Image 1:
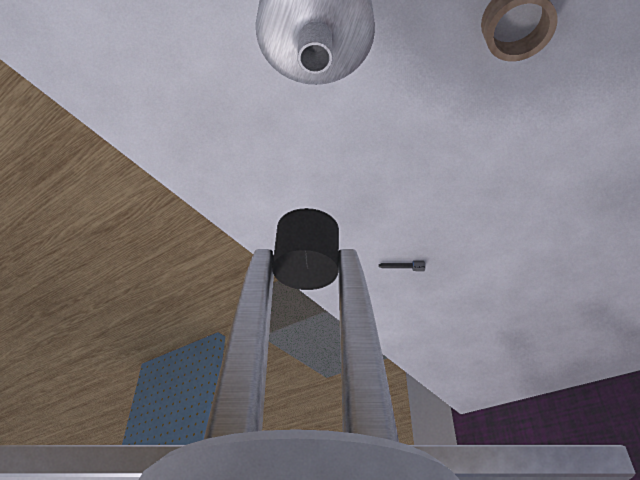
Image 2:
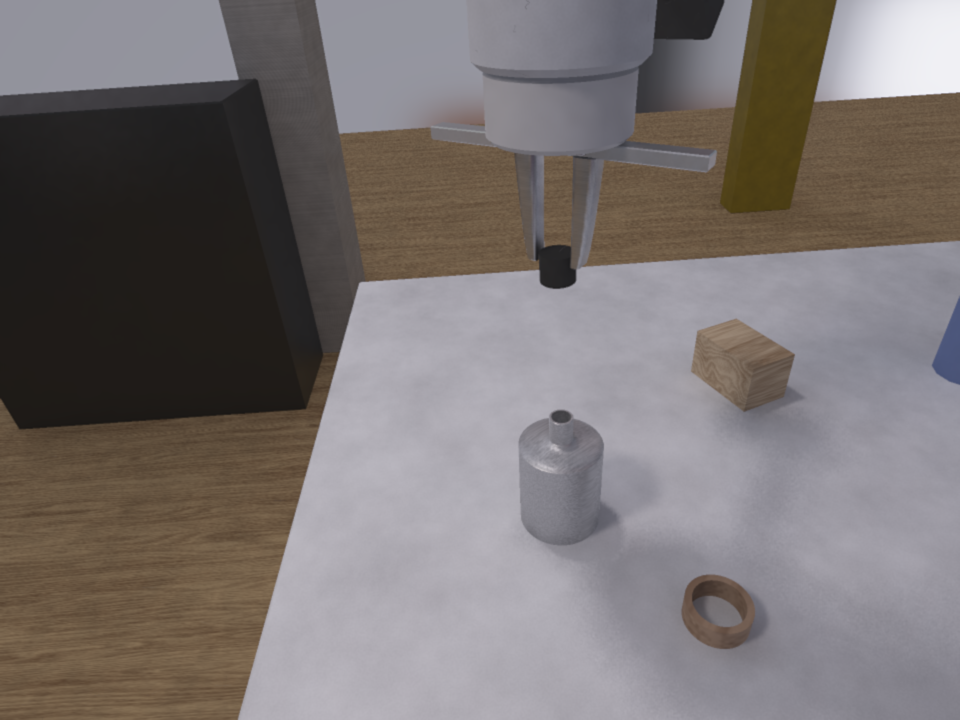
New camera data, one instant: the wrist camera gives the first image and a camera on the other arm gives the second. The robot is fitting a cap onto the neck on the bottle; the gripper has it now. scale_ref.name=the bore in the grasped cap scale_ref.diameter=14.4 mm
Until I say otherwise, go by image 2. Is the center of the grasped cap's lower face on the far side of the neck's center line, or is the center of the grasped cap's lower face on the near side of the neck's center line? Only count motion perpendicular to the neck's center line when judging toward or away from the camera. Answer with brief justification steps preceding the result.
Image 2: leading end at (558, 280), neck at (561, 416)
Image 1: leading end at (308, 228), neck at (315, 58)
Let g be the gap along the axis, d the offset away from image 2's camera, and s the offset to the right in image 2
s ≈ -2.6 mm
In image 2 it looks 63.9 mm out along the axis: 0.77 g + 0.63 d = 63.9
In image 1 it looks 44.8 mm out along the axis: 0.5 g - 0.76 d - 0.41 s = 44.8
Solving: g = 84.6 mm, d = -1.9 mm
Answer: Near side

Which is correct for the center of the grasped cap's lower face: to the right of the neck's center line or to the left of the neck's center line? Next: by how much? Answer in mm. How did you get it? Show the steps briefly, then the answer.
Leading end at (558, 280), neck at (561, 416)
Gap along the axis ≈ 84.2 mm
Pushed straight on, it lands at (556, 418)
Its miss has a component of 4.8 px left
Scale that way ≈ 1.83 px/mm
Offset = 4.8 / 1.83 = 2.6 mm
Answer: Left, 2.6 mm
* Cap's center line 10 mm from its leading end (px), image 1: (306, 257)
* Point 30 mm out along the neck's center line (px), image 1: (314, 104)
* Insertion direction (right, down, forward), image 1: [0.00, -0.76, 0.65]
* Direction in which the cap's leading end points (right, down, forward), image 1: [0.04, -0.76, 0.65]
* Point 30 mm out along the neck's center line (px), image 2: (562, 372)
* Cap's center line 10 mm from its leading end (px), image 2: (557, 261)
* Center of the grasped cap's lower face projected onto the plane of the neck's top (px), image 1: (311, 65)
